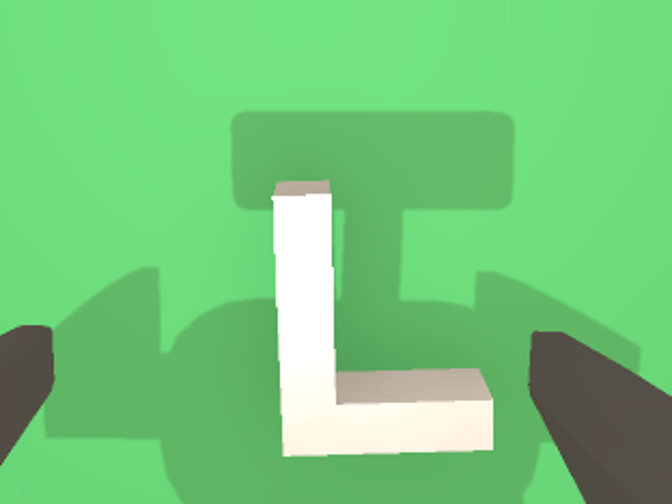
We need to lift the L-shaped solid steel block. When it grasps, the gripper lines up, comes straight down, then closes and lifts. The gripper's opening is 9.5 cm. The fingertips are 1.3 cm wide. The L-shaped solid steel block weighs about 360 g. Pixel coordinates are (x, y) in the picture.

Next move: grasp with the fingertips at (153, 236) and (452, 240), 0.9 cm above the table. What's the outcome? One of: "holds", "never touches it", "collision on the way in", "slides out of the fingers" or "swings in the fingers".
holds
